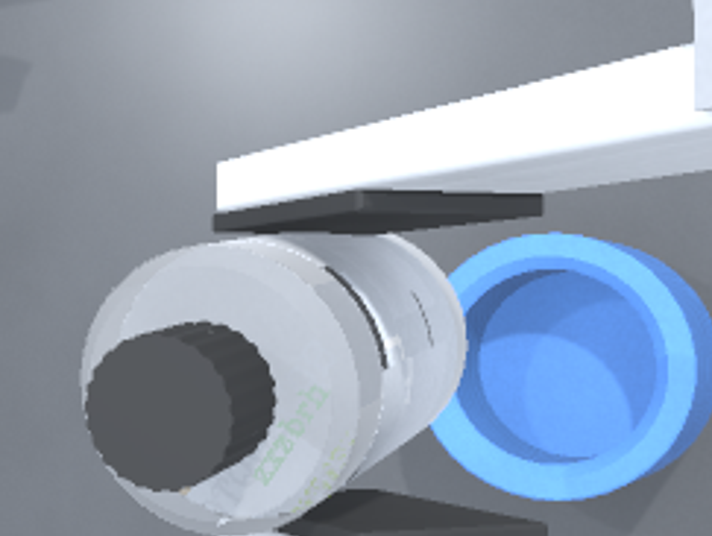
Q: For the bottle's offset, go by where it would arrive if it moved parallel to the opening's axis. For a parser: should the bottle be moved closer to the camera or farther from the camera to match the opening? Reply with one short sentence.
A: It should be moved closer to the camera.
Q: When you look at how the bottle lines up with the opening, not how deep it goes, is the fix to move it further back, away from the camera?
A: No
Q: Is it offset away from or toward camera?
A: Away
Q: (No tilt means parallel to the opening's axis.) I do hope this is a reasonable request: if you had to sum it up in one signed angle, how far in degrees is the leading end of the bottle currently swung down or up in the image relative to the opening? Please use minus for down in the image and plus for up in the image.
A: +6°
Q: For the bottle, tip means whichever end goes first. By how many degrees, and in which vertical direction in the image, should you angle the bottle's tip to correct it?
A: 6° down
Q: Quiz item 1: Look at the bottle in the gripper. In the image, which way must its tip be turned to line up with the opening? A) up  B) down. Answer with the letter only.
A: B
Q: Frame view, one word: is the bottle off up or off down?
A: up
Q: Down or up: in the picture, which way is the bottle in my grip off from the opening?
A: up
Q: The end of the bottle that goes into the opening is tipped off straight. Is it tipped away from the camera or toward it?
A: away
